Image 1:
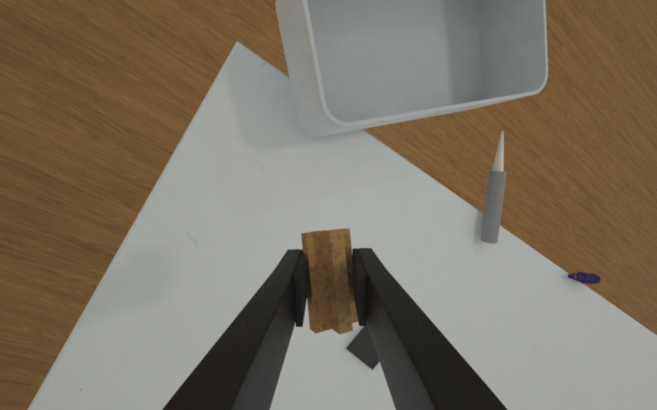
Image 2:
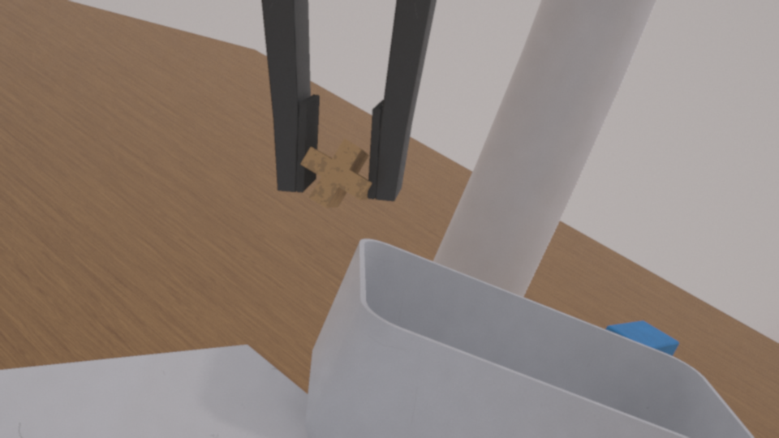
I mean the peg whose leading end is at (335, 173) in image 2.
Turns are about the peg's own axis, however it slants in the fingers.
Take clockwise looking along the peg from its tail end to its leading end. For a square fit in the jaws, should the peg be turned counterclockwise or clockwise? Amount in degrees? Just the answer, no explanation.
26 degrees clockwise
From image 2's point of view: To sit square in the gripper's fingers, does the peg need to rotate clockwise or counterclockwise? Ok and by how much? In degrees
26 degrees counterclockwise
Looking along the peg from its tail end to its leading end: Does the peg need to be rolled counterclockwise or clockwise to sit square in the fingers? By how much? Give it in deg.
26 degrees clockwise
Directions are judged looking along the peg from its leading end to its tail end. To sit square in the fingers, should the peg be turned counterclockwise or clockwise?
counterclockwise
